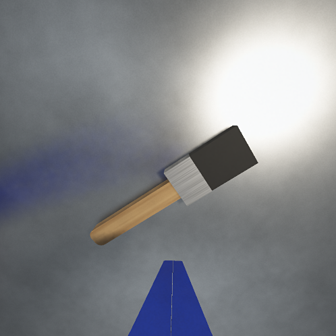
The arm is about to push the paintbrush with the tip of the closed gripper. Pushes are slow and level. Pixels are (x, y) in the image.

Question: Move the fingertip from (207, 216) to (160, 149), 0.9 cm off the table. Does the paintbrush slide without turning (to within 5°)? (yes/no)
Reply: no
